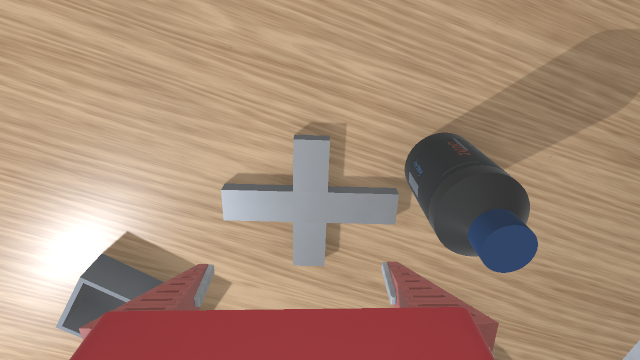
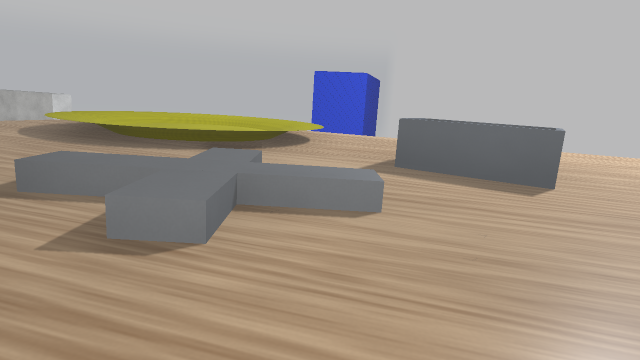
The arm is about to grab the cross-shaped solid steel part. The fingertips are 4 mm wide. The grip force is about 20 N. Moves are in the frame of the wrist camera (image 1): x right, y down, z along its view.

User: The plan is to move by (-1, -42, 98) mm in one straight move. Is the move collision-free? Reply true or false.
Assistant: true

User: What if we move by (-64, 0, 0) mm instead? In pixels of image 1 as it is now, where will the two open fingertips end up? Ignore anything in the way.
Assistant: (74, 267) and (241, 265)

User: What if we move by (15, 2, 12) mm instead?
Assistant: (251, 265) and (407, 263)

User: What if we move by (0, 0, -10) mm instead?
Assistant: (207, 273) and (385, 271)

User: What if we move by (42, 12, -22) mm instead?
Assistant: (304, 310) and (495, 308)
